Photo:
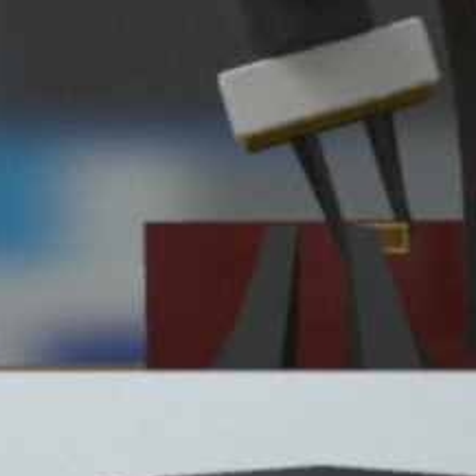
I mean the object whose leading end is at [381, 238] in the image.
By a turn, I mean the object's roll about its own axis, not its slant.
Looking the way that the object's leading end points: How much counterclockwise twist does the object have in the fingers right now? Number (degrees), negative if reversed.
17

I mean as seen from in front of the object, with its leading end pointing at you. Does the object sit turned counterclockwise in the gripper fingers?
No

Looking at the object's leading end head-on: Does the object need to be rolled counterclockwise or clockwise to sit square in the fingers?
Counterclockwise

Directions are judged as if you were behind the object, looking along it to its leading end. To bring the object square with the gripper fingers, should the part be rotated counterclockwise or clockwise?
Clockwise

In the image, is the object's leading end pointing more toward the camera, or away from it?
Toward
